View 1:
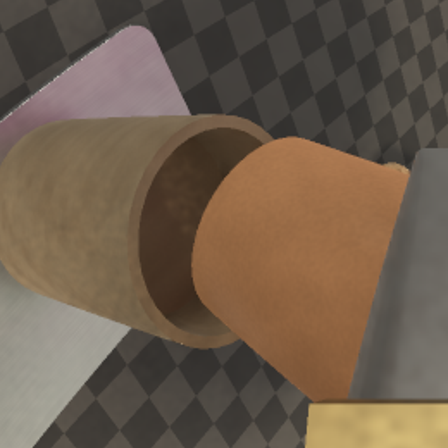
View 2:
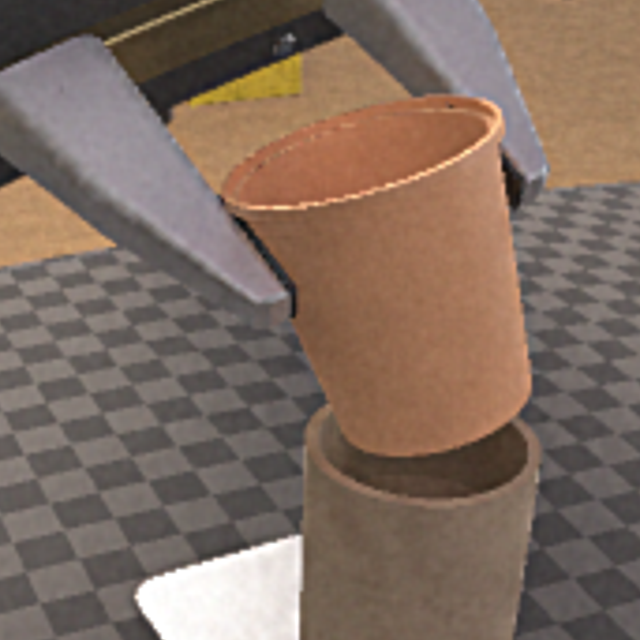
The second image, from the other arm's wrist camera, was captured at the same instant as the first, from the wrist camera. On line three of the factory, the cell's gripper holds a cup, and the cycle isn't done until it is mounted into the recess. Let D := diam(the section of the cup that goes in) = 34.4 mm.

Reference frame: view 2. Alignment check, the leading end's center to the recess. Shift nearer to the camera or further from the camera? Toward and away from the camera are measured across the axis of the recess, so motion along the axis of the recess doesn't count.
further

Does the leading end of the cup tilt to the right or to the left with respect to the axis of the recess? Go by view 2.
right

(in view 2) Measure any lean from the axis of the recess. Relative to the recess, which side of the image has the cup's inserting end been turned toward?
Right
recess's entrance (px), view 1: (222, 233)
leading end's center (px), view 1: (267, 229)
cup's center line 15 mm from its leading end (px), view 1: (330, 267)
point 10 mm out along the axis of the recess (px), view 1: (261, 239)
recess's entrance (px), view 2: (423, 441)
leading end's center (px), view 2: (435, 400)
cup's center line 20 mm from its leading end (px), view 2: (406, 300)
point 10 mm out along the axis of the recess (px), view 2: (427, 392)
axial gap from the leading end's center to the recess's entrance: 10 mm
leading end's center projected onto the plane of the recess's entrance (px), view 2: (431, 446)
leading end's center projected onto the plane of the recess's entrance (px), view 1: (230, 224)
